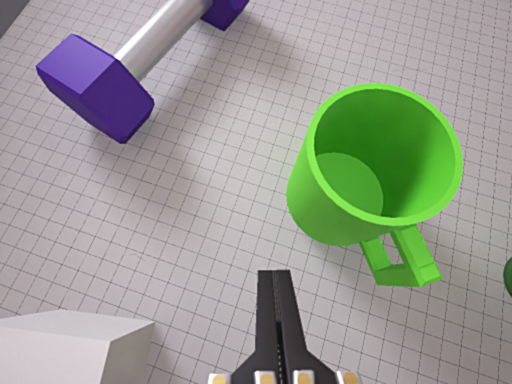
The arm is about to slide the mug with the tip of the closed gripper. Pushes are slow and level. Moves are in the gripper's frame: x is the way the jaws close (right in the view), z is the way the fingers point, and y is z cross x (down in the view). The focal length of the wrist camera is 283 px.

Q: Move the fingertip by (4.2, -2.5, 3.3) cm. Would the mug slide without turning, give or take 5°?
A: Yes
